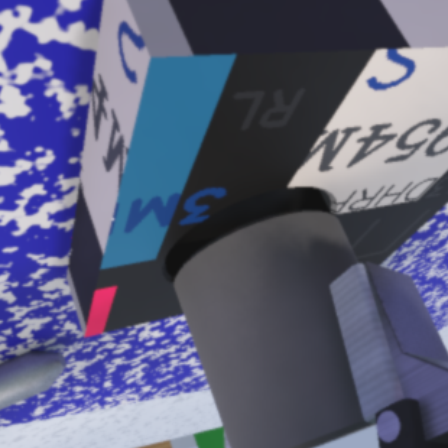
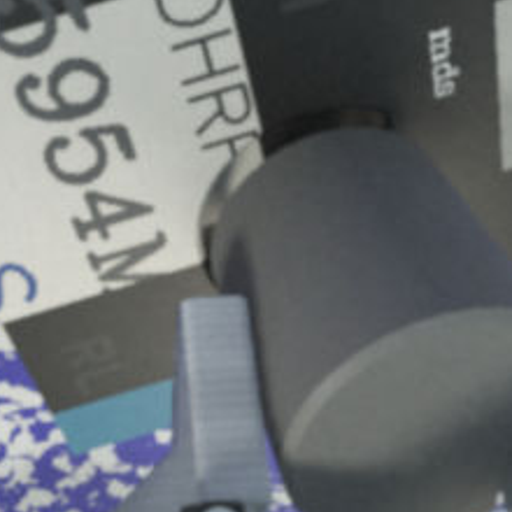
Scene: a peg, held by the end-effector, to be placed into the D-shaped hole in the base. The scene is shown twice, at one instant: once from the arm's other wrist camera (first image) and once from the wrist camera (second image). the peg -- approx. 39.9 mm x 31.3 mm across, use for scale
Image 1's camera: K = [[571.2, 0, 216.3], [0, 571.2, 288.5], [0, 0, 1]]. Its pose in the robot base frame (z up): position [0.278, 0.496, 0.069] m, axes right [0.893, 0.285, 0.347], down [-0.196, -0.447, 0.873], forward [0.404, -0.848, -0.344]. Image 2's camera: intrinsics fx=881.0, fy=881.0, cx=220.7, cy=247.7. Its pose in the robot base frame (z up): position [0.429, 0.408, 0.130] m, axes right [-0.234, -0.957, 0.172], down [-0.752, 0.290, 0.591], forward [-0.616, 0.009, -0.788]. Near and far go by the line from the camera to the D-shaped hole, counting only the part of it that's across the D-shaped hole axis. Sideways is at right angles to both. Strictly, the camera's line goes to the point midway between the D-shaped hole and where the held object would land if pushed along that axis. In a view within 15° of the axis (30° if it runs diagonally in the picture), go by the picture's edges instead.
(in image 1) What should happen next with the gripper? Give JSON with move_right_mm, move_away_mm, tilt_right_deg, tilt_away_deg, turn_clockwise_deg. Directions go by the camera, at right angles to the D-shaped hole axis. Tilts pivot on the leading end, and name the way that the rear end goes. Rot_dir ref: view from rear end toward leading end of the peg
{"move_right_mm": 0.1, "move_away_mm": 0.0, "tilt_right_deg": 1, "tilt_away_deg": -2, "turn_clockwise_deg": -17}
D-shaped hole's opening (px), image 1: [250, 243]
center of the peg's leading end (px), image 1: [255, 254]
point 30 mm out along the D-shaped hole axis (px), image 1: [302, 363]
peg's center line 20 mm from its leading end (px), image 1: [288, 335]
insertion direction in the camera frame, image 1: [-0.35, -0.87, 0.34]
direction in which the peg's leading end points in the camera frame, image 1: [-0.33, -0.89, 0.31]
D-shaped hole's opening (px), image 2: [326, 224]
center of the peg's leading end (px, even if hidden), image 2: [332, 235]
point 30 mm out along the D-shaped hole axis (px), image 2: [385, 350]
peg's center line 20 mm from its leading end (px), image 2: [375, 316]
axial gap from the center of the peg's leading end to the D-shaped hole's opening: 3.2 mm
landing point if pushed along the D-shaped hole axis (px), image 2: [326, 224]
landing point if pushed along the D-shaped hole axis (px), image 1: [250, 243]
